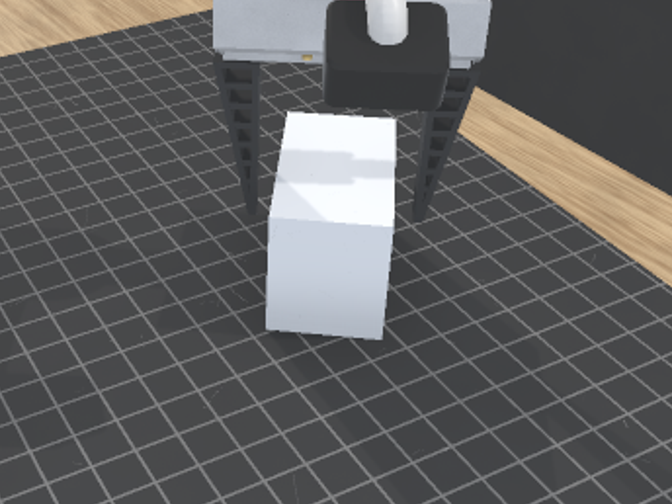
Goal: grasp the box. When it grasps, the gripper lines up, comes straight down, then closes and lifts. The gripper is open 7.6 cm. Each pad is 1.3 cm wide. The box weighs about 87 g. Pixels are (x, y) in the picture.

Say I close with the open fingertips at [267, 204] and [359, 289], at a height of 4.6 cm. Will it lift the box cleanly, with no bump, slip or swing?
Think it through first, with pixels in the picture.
Way in: a finger hits the box at [278, 166].
Answer: No.
